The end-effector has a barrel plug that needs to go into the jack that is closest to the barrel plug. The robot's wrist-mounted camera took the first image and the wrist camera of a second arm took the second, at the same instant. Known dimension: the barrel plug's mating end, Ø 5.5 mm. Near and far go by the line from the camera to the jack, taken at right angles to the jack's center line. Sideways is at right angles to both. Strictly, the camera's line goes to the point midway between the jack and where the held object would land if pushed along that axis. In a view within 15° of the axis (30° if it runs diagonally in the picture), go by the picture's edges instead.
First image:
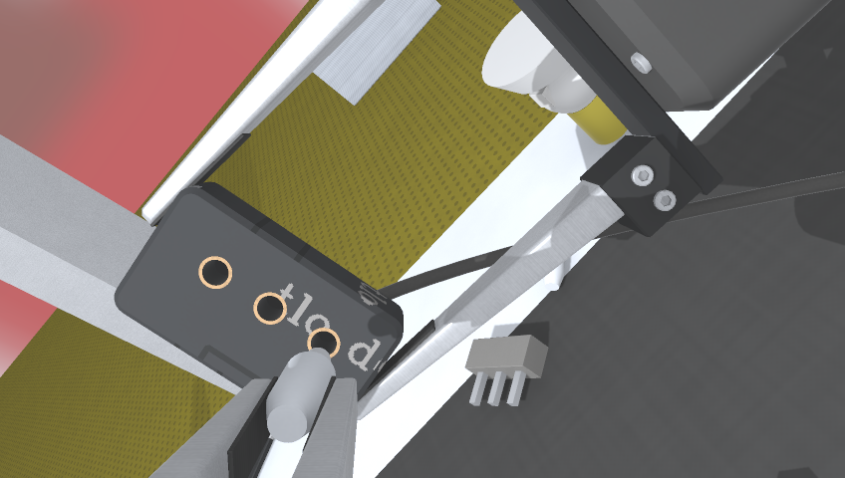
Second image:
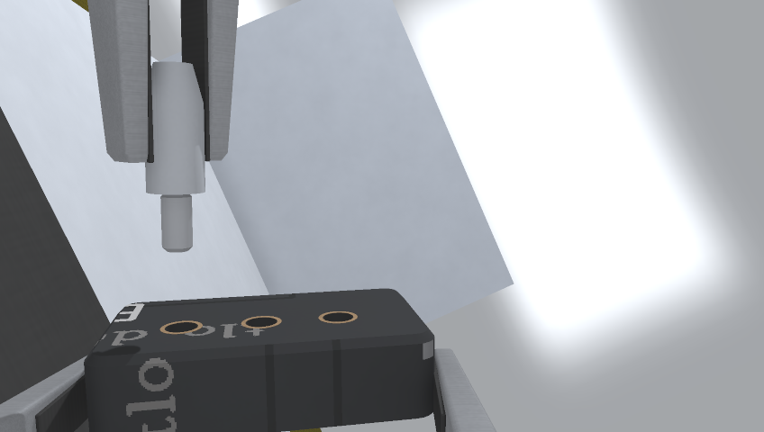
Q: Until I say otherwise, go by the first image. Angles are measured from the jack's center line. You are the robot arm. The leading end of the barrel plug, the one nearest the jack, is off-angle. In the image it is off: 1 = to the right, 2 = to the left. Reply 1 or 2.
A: 1

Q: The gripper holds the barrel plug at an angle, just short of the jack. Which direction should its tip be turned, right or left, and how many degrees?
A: Left, 2 degrees

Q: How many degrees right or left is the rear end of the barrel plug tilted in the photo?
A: 2° left.

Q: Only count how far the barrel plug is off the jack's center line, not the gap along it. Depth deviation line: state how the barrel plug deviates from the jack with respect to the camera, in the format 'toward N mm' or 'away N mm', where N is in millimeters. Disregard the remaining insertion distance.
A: toward 2 mm

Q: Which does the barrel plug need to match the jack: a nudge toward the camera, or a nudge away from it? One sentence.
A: It needs a nudge away from the camera.

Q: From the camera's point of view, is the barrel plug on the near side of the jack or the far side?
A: The near side.
